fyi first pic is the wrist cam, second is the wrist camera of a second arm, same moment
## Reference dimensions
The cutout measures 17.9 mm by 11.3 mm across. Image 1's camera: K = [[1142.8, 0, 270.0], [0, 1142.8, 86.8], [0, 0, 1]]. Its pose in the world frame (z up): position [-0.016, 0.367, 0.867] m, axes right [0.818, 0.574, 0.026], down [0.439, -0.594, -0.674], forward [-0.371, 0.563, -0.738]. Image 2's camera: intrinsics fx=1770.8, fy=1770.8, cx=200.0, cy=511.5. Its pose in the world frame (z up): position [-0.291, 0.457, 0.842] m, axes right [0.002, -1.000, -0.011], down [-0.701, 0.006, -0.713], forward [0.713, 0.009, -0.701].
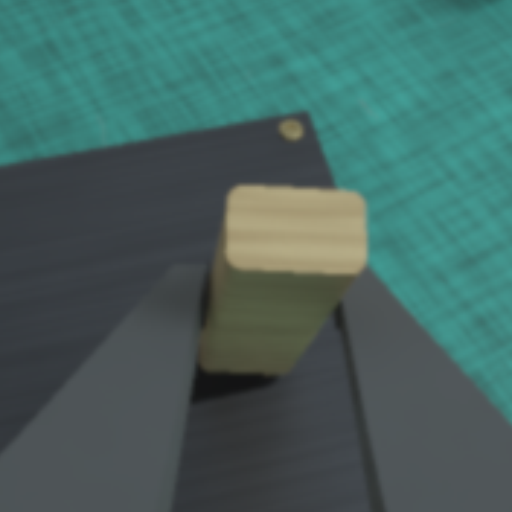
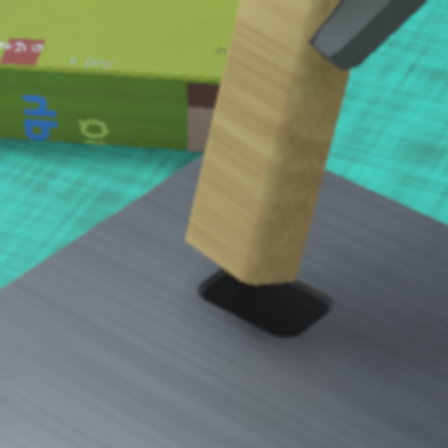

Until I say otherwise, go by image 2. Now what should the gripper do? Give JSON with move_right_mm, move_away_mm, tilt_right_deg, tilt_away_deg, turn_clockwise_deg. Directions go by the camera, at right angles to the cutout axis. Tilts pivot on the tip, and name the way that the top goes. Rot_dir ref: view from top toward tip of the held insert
{"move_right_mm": 3.8, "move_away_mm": -2.5, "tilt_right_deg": -13, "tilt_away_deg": -15, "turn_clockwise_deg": -15}
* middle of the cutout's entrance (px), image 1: (223, 364)
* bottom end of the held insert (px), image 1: (246, 343)
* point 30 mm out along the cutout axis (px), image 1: (222, 273)
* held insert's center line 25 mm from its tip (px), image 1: (259, 313)
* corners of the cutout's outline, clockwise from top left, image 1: (168, 348), (262, 327), (278, 381), (181, 403)
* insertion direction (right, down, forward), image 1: [-0.03, 0.67, 0.74]
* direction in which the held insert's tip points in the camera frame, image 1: [-0.10, 0.39, 0.91]
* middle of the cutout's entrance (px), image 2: (265, 297)
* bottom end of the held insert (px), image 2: (240, 258)
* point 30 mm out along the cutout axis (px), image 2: (268, 124)
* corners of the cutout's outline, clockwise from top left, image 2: (195, 291), (243, 256), (335, 302), (288, 339)
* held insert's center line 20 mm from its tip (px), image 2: (271, 131)
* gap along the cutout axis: 5.2 mm
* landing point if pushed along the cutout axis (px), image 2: (240, 286)
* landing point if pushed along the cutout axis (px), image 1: (246, 357)

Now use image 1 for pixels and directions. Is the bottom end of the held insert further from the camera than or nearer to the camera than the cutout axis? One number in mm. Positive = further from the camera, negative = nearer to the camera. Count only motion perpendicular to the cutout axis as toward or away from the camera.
+1.5

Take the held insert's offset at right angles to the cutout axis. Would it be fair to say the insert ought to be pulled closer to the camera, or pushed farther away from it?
pulled
